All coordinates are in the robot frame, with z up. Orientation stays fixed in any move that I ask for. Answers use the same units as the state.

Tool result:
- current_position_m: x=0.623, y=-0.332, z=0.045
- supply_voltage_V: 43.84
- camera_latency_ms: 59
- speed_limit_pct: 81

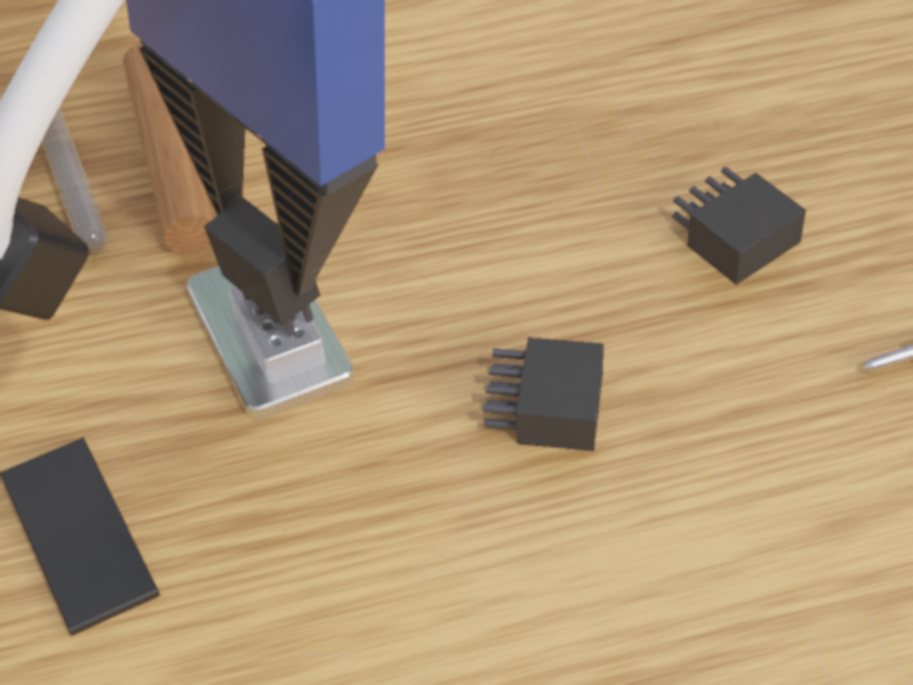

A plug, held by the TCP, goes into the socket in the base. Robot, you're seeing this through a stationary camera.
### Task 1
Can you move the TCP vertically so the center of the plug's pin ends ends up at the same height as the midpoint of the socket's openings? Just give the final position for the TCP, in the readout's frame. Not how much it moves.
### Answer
x=0.623, y=-0.332, z=0.043

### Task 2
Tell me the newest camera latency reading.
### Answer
59 ms
